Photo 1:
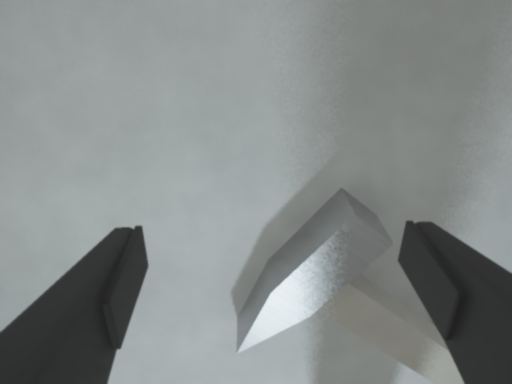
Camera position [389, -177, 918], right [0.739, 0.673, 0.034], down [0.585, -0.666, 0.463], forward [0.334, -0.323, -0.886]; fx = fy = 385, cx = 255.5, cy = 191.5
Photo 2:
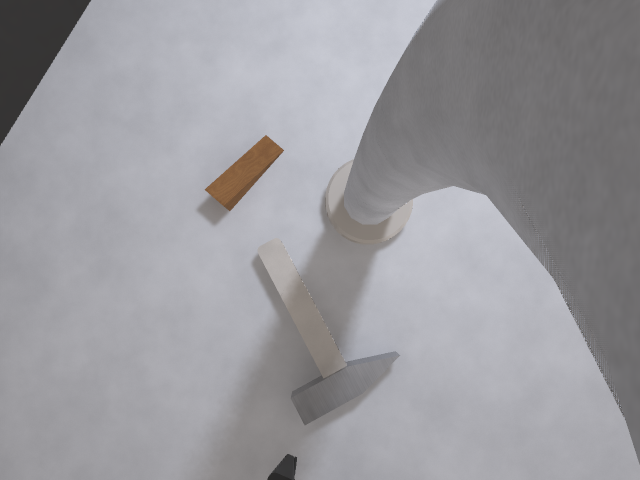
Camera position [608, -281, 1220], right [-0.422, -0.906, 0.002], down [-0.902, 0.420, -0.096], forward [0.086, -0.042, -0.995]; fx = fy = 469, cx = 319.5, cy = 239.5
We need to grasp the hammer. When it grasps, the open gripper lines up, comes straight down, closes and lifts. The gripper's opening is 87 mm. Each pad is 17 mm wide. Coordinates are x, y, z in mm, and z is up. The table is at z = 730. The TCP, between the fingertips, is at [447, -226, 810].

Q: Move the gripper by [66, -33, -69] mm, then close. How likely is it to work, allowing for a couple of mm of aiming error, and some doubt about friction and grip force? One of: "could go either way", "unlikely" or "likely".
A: could go either way
